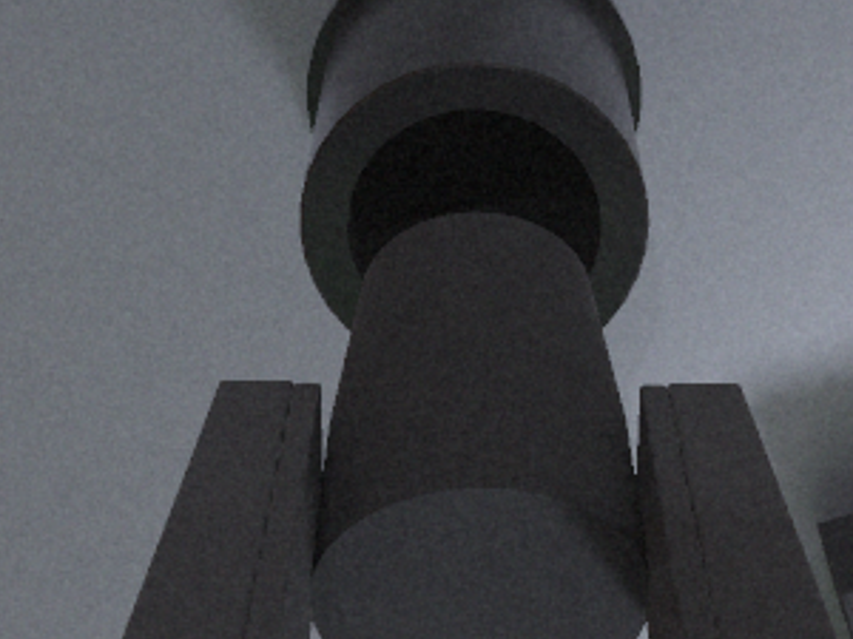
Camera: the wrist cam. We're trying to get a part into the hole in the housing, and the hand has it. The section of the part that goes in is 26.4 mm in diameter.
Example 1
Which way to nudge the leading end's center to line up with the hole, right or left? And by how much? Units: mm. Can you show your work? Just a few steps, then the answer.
Leading end at x=476, y=300, hole at x=474, y=228
Gap along the axis ≈ 21.3 mm
Pushed straight in, it lands at x=475, y=208
Its miss has a component of 1.2 px right
Scale that way ≈ 9.57 px/mm
Offset = 1.2 / 9.57 = 0.1 mm
Final answer: Left, 0.1 mm

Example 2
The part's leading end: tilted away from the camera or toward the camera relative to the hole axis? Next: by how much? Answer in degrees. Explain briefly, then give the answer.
If it were straight, the part would be seen about 27° from end-on
It's seen about 42° from end-on
Its tail end leans 42 - 27 = 15° away from the camera, so its leading end points toward the camera
Final answer: Toward, 15 deg

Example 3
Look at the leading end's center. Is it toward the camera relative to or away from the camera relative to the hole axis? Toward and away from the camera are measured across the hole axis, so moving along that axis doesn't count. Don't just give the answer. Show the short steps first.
Leading end at x=476, y=300, hole at x=474, y=228
Gap along the axis ≈ 21.3 mm
Pushed straight in, it lands at x=475, y=208
Its miss has a component of 19.9 px toward the camera
Scale that way ≈ 8.73 px/mm
Offset = 19.9 / 8.73 = 2.3 mm
Final answer: Toward

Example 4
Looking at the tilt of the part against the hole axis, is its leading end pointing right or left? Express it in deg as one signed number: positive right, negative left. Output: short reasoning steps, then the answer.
Leading end at x=476, y=300
30 mm back along its center line: x=479, y=542
If it were straight, that would be at x=476, y=466
The difference has a component of 2.8 px right
At about 12.11 px/mm, that's 2.8 / 12.11 = 0.2 mm
Its tail end leans asin(0.2 / 30) = 0° that way
Final answer: 0

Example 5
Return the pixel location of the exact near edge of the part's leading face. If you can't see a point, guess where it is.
x=476, y=212

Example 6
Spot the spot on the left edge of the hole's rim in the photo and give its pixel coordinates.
x=347, y=228

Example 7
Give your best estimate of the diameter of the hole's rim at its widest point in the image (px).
254 px

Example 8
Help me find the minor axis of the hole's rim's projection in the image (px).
230 px

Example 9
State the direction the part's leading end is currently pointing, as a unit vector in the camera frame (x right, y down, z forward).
[-0.02, -0.70, 0.72]

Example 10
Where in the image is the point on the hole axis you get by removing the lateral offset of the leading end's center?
x=474, y=321
